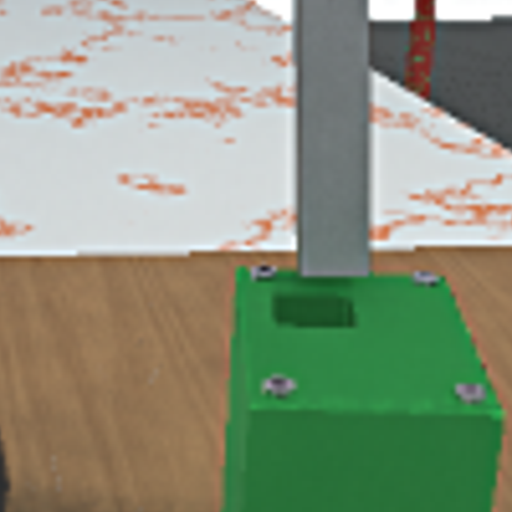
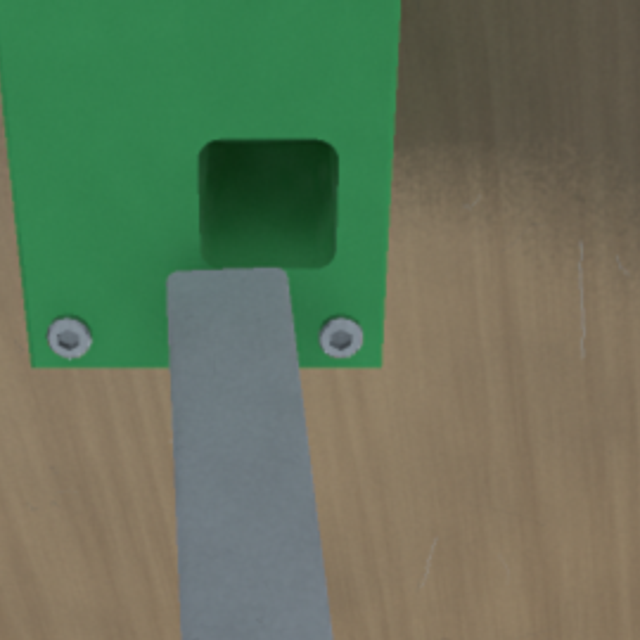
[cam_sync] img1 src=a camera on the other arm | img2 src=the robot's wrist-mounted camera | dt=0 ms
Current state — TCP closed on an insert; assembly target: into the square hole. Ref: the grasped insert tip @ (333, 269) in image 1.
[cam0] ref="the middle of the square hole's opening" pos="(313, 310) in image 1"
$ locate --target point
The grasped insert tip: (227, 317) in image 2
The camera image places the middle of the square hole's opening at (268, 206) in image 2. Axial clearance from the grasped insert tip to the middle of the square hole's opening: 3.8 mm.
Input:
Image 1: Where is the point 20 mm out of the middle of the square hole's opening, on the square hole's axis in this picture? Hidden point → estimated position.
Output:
(320, 214)
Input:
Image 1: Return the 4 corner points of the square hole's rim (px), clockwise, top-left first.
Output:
(269, 293), (349, 296), (358, 328), (273, 325)
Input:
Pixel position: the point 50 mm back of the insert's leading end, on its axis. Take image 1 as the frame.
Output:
(330, 21)
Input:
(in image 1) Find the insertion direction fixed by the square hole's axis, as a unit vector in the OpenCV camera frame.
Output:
[-0.07, 0.92, 0.39]
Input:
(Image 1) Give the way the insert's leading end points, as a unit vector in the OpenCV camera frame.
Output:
[0.01, 0.98, 0.21]
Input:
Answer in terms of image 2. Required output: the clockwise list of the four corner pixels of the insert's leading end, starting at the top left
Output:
(165, 271), (287, 267), (286, 360), (170, 365)
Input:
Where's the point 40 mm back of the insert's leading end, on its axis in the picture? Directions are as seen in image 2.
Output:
(247, 563)
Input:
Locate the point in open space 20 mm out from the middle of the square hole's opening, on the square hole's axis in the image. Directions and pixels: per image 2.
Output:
(268, 284)
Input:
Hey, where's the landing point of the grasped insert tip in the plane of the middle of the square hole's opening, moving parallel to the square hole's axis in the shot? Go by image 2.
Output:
(228, 302)
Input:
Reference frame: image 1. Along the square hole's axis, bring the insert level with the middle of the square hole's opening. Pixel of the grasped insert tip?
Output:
(331, 287)
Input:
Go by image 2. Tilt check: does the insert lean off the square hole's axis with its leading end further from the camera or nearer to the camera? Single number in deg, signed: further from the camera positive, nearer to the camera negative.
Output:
-11
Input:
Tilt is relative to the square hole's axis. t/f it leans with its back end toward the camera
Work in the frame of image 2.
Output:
false
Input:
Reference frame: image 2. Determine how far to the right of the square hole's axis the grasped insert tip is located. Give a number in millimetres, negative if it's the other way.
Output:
-4.5
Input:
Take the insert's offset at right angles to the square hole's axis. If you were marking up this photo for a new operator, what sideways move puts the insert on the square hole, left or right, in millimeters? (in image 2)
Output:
Right, 4.5 mm
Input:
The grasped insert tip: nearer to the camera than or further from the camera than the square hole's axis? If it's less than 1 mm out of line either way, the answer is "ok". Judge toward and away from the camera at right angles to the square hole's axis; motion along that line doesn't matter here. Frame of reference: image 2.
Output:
Further
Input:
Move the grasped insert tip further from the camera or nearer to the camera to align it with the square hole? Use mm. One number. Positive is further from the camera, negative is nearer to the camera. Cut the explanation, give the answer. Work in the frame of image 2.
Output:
-12.8
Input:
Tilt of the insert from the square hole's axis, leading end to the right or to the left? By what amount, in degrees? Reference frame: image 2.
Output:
Left, 4 deg
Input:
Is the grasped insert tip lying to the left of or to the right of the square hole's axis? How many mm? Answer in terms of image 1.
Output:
Right, 3.4 mm
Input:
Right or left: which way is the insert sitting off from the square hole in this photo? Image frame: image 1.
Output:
right
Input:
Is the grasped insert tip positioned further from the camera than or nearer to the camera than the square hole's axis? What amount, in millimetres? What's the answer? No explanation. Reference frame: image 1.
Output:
Further, 13.2 mm
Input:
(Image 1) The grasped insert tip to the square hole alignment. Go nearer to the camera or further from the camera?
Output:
Nearer
